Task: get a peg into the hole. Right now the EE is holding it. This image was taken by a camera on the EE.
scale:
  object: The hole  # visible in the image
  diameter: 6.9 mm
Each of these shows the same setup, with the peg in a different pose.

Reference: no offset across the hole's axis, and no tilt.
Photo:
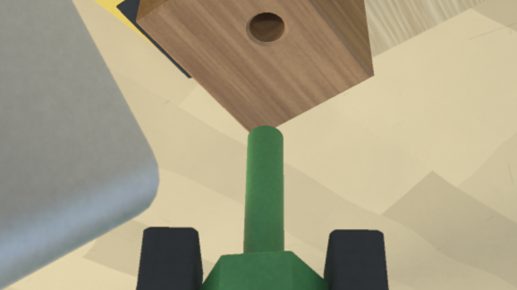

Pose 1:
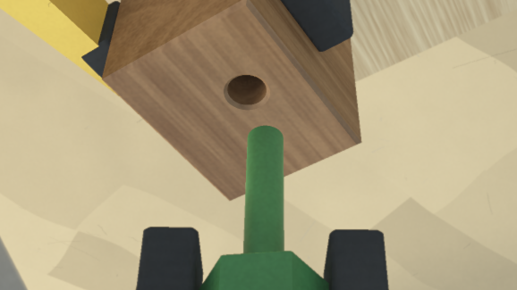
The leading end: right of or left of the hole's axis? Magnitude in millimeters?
Right, 3.4 mm
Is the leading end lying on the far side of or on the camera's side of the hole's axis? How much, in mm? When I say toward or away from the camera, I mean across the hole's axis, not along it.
Far side, 0.2 mm
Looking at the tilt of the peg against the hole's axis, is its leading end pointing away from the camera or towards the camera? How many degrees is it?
0 degrees
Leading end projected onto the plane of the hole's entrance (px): [266, 93]

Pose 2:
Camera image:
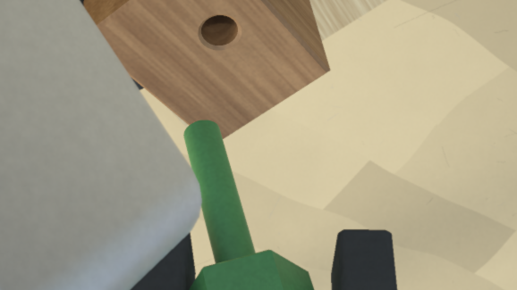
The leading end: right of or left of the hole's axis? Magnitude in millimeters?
Left, 5.4 mm
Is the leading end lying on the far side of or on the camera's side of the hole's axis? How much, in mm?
Camera's side, 0.4 mm
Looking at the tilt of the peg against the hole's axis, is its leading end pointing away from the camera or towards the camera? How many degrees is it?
Towards, 5 degrees
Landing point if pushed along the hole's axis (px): [190, 34]

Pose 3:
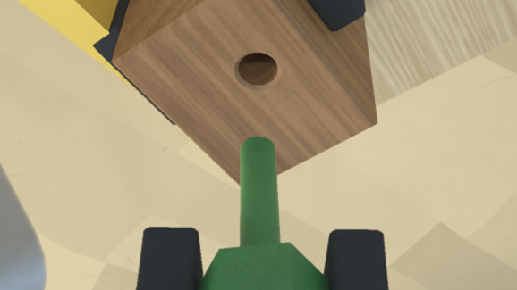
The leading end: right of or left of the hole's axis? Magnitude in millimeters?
Right, 0.7 mm
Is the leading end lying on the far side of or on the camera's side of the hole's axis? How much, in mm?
Far side, 7.5 mm
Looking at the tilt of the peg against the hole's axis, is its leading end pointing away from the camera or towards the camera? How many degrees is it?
Away, 3 degrees
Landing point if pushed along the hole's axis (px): [259, 106]

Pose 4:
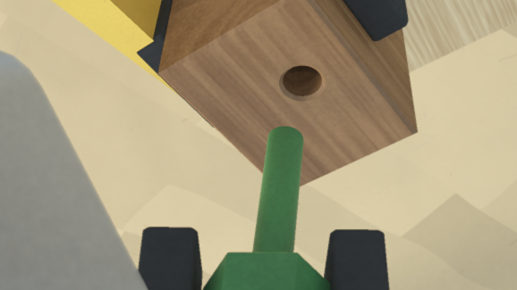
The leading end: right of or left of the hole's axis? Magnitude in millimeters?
Left, 2.6 mm
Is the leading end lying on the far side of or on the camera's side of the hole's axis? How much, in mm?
Far side, 1.8 mm
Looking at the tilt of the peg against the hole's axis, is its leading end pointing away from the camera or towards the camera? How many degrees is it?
0 degrees
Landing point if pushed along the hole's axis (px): [287, 91]

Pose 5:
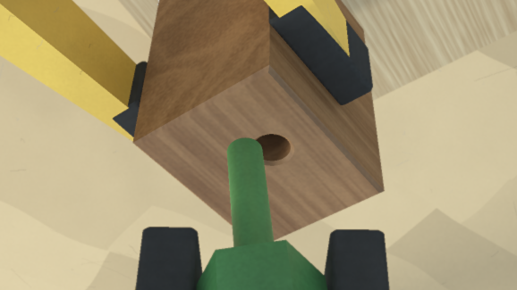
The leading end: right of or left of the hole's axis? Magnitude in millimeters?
Left, 4.8 mm
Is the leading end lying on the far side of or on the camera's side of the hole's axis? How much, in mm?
Camera's side, 7.0 mm
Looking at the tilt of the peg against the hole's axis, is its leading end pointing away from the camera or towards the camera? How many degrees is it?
Away, 7 degrees
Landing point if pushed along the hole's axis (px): [245, 120]

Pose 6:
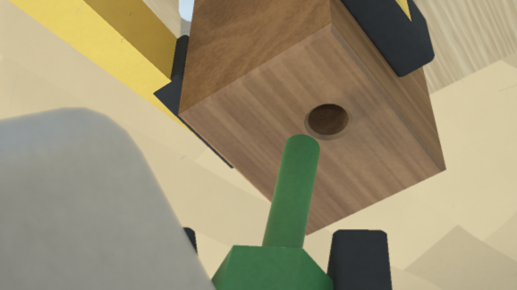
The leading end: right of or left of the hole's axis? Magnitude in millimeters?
Left, 4.4 mm
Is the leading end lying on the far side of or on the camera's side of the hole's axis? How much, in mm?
Far side, 2.2 mm
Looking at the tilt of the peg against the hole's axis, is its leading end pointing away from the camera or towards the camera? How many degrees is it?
Away, 3 degrees
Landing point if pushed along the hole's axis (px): [302, 133]

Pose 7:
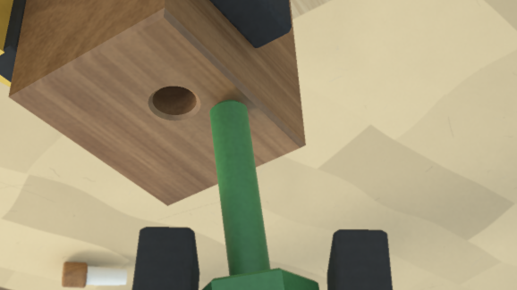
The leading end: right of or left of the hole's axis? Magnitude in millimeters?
Right, 8.3 mm
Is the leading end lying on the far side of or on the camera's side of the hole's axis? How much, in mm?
Far side, 0.1 mm
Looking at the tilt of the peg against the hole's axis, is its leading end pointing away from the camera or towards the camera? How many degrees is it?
Towards, 9 degrees
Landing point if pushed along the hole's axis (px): [227, 104]
